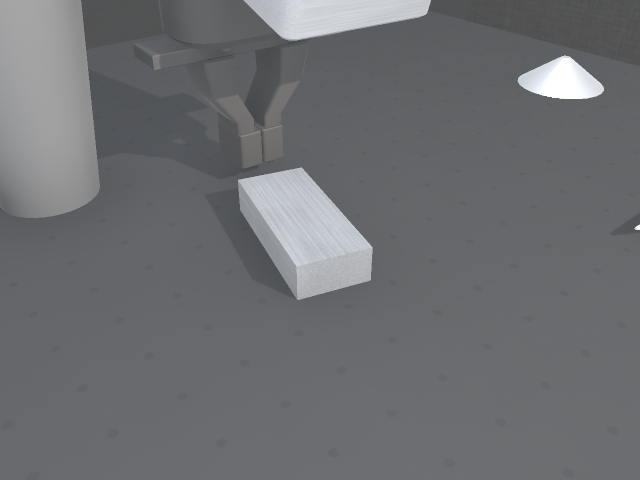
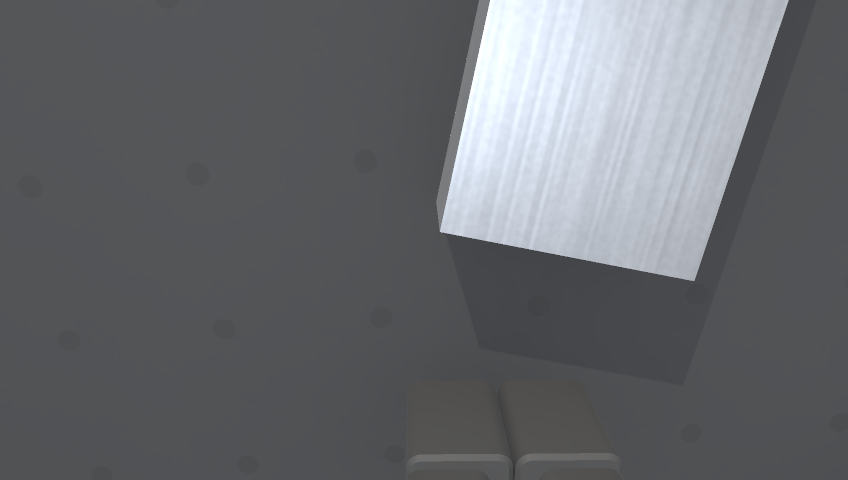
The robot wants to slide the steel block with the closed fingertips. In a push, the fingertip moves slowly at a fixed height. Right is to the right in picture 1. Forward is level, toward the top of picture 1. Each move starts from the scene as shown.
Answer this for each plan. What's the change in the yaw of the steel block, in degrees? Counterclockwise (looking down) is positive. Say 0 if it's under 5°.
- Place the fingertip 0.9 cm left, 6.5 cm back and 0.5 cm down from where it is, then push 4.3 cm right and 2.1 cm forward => -42
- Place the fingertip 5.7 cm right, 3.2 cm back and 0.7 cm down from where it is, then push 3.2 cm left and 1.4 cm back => 24
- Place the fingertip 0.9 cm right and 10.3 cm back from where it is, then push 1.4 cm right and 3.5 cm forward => 11
